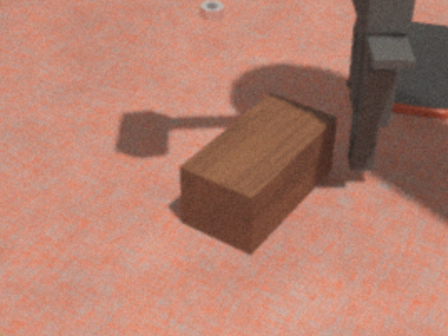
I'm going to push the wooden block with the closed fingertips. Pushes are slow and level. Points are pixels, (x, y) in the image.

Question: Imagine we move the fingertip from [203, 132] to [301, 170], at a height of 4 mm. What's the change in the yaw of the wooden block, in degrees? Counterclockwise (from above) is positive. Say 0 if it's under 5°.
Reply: -42
